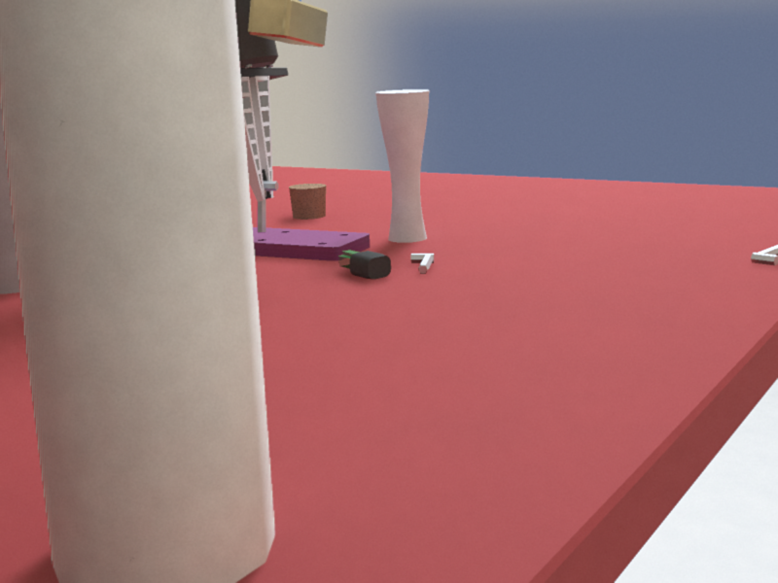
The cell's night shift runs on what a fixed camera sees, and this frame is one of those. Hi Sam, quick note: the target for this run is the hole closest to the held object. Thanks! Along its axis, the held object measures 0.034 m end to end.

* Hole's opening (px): (261, 240)
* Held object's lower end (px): (261, 232)
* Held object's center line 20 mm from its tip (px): (261, 202)
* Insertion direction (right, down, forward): [0.04, 0.97, 0.24]
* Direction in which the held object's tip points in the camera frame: [-0.01, 1.00, 0.07]
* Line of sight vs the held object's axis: 89°
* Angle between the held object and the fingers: 14°
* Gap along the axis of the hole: 5.1 mm
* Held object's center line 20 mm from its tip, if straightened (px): (259, 203)
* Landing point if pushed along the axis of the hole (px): (262, 240)

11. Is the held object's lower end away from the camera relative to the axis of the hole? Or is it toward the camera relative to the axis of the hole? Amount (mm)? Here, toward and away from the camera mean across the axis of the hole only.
Can't tell exactly from this view: somewhere between 5.0 mm toward and 11.0 mm away. I'd look again from closer, or from another side.

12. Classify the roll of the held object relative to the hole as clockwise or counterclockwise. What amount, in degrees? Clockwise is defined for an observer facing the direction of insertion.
Hard to tell from this view: somewhere between 2° clockwise and 47° counterclockwise. A closer look or another angle would help.

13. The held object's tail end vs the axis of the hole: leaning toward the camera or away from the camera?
Away

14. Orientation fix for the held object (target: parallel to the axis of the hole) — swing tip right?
Yes
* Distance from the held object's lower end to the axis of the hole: 0.1 mm
